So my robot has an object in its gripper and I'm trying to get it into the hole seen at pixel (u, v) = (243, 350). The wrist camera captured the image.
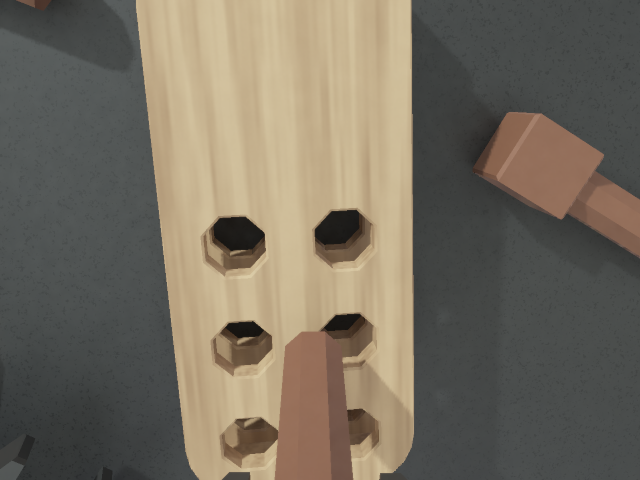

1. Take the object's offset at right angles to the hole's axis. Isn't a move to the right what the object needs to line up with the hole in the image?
No
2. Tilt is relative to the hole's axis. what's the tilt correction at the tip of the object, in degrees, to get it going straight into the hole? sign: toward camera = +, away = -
-7.2°
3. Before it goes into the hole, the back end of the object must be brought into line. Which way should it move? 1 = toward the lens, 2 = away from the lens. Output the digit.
1
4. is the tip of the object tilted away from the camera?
no
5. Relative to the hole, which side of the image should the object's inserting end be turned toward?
Left
